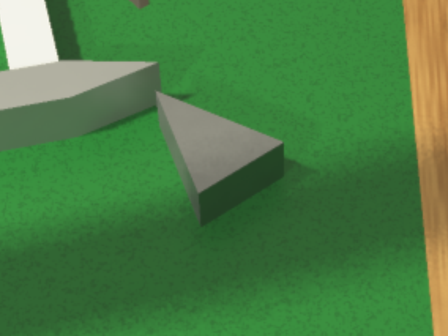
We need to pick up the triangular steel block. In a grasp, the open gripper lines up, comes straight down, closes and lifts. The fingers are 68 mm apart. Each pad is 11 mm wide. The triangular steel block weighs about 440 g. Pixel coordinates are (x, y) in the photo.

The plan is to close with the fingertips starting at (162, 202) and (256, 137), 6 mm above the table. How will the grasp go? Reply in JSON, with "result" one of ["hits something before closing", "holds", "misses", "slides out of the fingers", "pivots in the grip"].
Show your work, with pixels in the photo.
Way in: clear.
The fingers overlap it by 20 mm from their tips.
Width at the pads: 41 mm
Once gripped, the pads press on it about 20° from head-on.
Weight: about 440 g
Center of mass: (213, 158), 1 mm horizontally from the middle of where it's gripped
The pads can hold that.
Answer: {"result": "holds"}
